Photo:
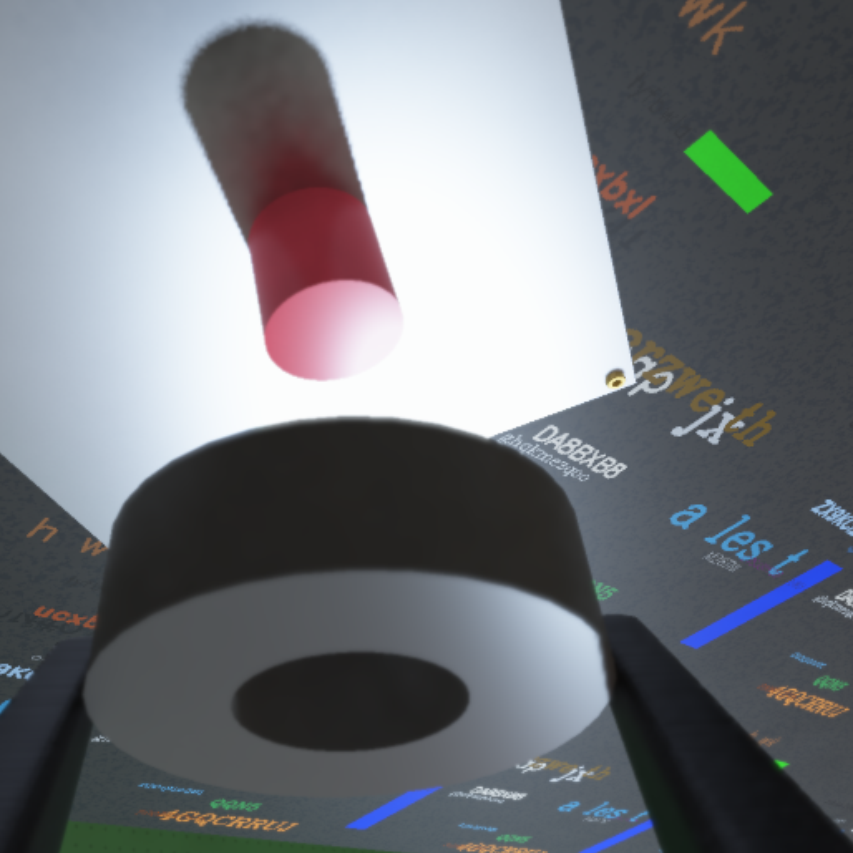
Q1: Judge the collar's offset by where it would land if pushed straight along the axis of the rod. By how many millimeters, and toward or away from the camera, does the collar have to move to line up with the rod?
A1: 4.6 mm away from the camera.

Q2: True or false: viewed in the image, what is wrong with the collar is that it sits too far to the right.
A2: False

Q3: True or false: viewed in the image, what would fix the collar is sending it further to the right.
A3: True

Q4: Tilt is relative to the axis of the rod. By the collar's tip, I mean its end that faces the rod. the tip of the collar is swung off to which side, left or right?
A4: right

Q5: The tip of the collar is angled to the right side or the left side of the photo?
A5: It is angled to the right side.

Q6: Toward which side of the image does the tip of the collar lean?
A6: Right
